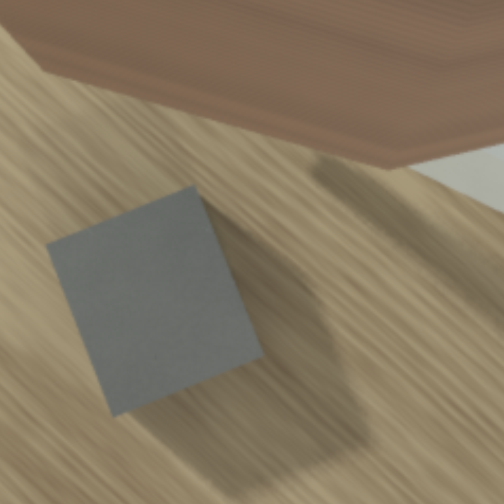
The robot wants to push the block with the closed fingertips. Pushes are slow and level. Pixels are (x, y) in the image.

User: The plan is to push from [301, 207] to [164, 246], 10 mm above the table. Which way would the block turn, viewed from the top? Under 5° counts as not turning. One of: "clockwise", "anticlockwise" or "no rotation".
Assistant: anticlockwise
